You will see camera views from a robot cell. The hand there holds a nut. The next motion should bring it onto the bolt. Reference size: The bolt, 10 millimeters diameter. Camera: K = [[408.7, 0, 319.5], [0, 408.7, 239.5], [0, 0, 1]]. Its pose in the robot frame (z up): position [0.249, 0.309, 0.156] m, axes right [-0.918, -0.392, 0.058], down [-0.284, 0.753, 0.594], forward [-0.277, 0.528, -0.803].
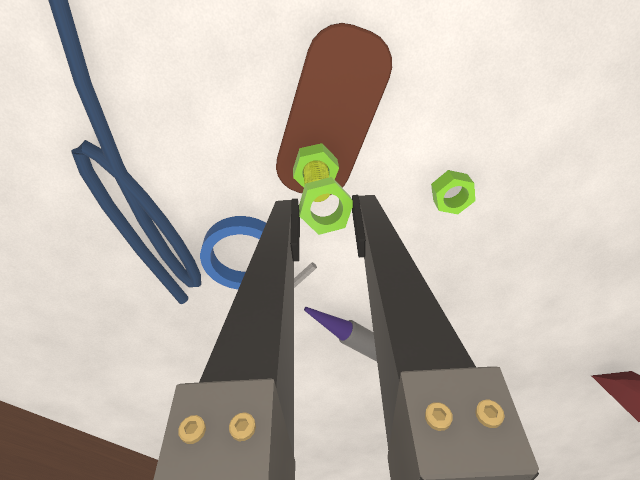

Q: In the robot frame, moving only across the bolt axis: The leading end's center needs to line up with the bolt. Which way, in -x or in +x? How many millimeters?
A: 1.0 mm +x
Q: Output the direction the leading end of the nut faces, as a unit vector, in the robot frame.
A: [-0.04, 0.24, -0.97]
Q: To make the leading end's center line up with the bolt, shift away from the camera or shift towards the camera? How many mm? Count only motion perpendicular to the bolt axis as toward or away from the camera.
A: 0.6 mm away
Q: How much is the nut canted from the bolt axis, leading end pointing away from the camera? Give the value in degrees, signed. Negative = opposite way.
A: 13.3
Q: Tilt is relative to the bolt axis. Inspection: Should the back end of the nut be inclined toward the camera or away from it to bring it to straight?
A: The back end should be inclined 13.3° away from the camera.
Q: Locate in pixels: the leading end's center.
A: [323, 201]
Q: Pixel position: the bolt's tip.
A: [318, 191]
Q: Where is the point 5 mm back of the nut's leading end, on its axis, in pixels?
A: [325, 206]
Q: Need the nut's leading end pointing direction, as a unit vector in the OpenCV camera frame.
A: [-0.12, -0.38, 0.92]
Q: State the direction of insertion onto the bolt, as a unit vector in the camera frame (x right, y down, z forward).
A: [-0.06, -0.59, 0.80]
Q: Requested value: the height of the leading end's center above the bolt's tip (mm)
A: 8.9
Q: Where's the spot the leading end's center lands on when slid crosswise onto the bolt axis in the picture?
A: [319, 203]
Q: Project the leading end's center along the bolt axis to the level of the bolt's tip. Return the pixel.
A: [322, 189]
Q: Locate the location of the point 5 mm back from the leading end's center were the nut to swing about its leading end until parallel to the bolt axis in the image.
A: [324, 209]
